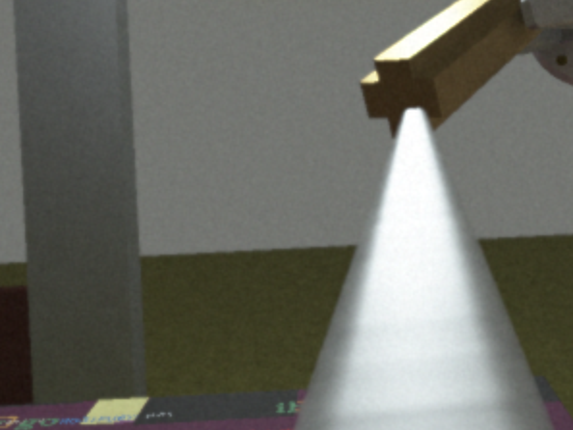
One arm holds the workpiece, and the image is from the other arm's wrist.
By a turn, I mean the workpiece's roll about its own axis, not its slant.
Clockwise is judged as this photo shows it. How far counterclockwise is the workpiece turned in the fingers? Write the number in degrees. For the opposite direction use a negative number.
-10
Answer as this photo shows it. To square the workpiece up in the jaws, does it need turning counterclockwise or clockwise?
counterclockwise
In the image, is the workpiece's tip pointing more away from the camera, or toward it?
toward
